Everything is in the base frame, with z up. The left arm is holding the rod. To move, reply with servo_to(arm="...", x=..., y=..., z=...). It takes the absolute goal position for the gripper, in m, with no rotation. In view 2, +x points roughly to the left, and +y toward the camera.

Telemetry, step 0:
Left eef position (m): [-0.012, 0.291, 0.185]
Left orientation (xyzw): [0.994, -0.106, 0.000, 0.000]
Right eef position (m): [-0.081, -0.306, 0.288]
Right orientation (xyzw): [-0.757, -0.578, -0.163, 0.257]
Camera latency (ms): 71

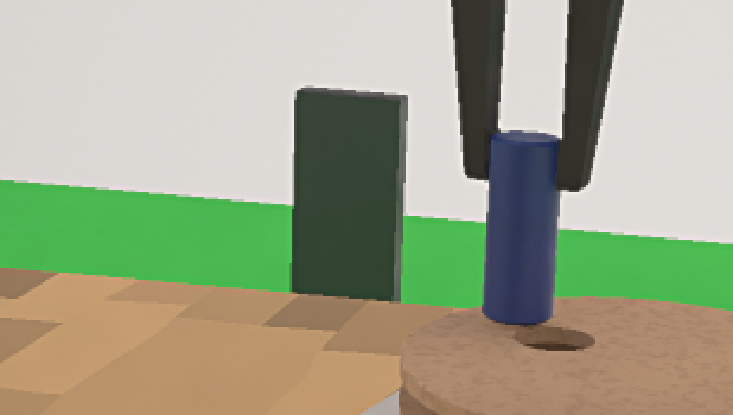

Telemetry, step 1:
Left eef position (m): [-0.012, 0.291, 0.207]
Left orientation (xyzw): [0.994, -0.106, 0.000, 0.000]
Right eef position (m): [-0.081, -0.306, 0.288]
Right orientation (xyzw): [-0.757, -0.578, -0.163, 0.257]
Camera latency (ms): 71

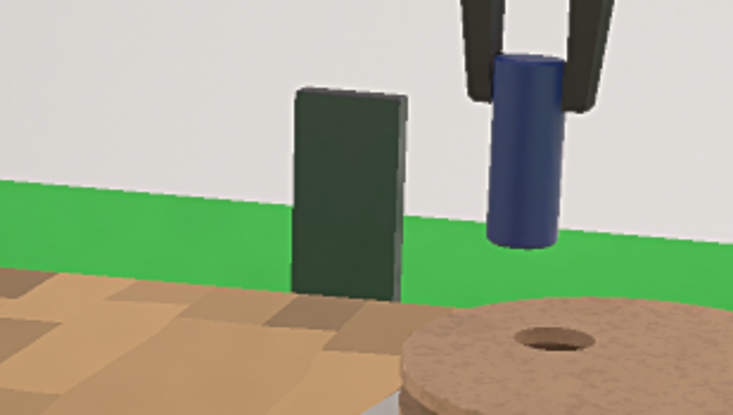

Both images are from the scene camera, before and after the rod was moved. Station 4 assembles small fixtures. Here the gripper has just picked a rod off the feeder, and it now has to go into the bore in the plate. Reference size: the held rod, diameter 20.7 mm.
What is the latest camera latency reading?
71 ms
